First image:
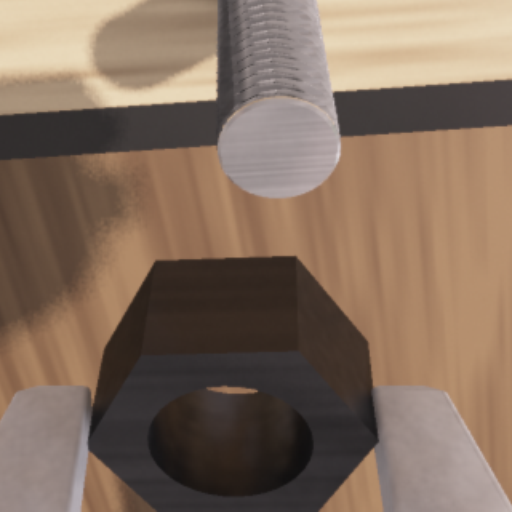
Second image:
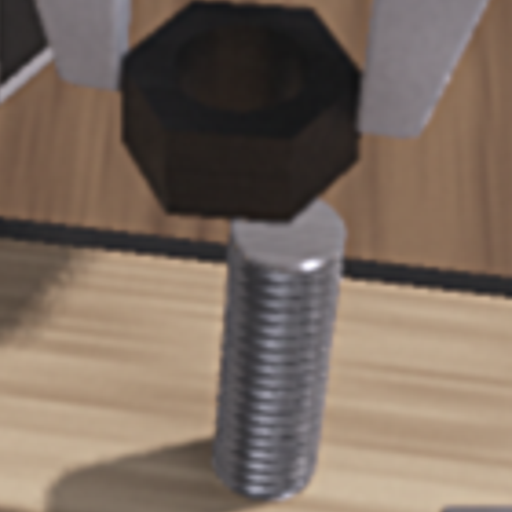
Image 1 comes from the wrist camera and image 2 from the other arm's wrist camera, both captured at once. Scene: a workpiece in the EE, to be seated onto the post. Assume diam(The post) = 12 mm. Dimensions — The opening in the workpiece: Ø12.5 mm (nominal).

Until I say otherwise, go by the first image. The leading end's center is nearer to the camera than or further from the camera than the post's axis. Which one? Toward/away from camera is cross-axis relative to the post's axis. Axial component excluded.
Further
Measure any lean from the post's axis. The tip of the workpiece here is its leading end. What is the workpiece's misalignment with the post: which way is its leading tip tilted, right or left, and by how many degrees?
Right, 2 degrees
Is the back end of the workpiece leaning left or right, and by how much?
Left, 2°
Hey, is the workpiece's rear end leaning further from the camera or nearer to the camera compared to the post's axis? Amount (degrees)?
0 deg
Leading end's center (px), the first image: [234, 342]
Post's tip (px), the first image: [279, 151]
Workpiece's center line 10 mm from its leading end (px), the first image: [230, 442]
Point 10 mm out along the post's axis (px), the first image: [284, 221]
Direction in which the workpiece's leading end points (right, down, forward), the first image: [0.04, -0.52, 0.85]
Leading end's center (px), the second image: [239, 154]
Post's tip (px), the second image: [288, 227]
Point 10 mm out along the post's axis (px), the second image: [295, 151]
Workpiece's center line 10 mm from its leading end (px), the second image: [241, 68]
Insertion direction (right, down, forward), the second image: [0.00, 0.68, 0.73]
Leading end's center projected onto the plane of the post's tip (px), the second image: [230, 276]
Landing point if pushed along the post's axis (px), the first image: [233, 221]
